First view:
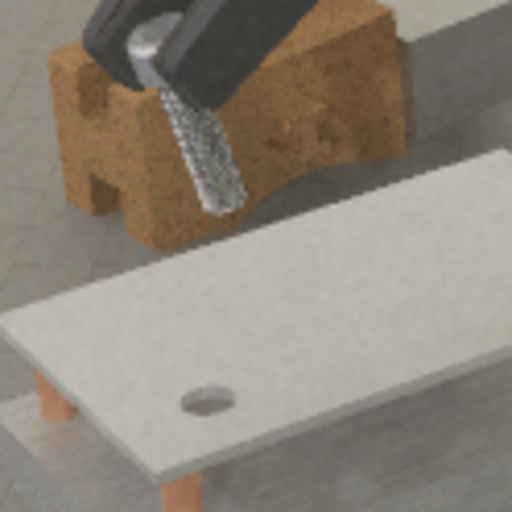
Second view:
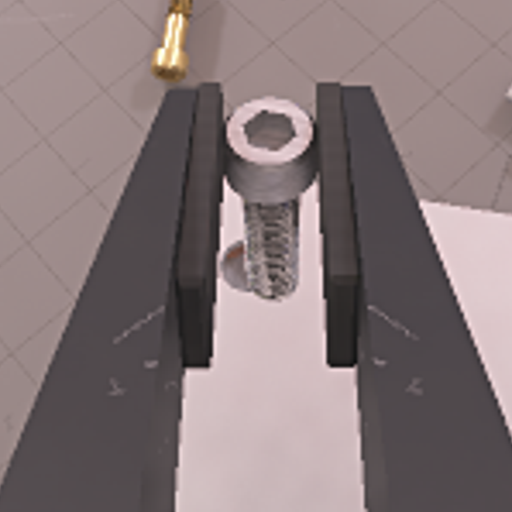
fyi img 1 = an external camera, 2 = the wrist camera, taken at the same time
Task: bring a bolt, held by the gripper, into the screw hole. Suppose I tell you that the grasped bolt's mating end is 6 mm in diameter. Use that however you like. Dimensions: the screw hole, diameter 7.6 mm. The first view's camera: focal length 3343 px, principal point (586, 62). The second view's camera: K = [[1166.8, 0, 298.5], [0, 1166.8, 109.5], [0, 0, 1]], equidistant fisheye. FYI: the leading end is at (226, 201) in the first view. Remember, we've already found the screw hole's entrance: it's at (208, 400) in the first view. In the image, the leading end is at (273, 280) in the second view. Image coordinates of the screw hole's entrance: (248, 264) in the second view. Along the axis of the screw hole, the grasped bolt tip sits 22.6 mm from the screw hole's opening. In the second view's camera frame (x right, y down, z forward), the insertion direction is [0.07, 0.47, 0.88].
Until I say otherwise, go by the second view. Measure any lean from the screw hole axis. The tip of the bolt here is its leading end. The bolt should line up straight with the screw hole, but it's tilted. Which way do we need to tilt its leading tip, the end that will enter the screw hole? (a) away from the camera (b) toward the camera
a
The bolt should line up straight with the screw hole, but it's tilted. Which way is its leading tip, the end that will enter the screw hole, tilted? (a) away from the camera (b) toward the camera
b
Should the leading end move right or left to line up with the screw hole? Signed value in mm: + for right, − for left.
-2.4
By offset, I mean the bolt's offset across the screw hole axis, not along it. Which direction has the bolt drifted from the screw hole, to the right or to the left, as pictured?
It has drifted to the right.
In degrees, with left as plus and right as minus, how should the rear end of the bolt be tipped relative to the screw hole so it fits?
+8°
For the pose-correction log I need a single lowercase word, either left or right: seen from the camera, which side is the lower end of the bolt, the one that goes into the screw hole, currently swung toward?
left
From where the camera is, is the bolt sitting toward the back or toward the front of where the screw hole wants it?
front
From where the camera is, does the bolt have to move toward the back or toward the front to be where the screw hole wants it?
back
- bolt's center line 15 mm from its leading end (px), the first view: (188, 104)
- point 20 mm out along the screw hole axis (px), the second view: (229, 205)
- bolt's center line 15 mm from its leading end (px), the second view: (271, 200)
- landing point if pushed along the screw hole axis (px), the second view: (290, 338)
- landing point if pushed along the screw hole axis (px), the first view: (243, 355)
